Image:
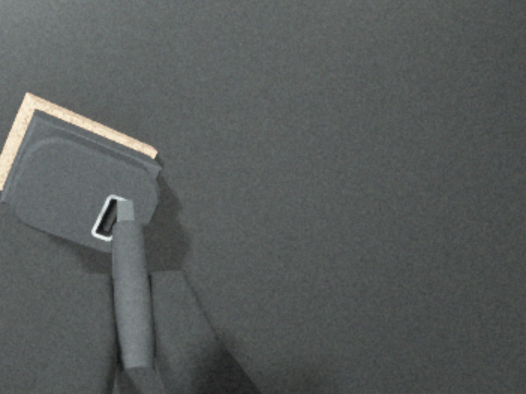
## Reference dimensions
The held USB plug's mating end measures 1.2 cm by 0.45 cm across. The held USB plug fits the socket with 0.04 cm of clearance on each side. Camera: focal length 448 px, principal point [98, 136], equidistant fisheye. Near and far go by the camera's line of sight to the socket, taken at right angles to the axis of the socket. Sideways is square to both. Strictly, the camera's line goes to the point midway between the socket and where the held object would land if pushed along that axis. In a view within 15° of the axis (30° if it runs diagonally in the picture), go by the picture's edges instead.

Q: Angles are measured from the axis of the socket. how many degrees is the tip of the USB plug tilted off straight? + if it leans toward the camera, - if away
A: +13°
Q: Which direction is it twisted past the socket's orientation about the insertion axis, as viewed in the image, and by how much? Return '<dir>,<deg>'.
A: counterclockwise,27
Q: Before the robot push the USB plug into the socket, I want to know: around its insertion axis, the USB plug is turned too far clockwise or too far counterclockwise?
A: Too far counterclockwise
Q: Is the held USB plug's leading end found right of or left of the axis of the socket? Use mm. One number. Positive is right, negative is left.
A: 4
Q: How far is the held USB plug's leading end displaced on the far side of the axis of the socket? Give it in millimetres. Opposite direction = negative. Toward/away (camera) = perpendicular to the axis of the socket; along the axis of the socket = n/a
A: -4
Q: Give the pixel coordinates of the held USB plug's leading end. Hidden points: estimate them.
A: [124, 216]
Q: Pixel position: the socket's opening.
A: [110, 218]
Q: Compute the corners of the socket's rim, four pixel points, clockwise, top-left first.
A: [111, 197], [126, 203], [109, 238], [94, 232]
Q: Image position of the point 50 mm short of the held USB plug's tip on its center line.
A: [135, 369]
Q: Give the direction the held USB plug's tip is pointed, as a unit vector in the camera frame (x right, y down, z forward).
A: [0.00, -0.50, 0.86]
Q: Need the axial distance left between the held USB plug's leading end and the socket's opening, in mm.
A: 11 mm
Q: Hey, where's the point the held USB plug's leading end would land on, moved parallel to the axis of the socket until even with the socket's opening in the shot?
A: [117, 202]
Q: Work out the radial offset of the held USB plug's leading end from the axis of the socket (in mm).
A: 6 mm
